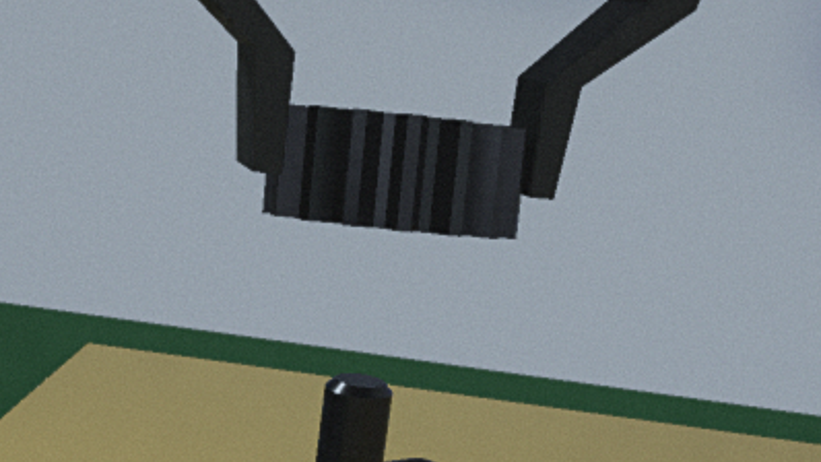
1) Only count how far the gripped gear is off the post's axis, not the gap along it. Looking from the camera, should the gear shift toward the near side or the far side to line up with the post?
Far side

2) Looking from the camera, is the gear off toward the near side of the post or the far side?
Near side

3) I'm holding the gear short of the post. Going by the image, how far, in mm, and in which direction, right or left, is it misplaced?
1.8 mm, right

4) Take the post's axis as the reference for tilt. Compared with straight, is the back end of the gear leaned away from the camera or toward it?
Away from the camera

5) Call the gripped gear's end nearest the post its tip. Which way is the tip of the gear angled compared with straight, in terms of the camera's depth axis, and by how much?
Toward the camera, 6°

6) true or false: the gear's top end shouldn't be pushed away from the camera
true

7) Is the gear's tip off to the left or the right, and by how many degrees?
The right, 2°

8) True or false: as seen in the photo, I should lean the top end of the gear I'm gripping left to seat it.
False

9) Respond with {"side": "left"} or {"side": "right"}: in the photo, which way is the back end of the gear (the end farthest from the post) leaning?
{"side": "left"}
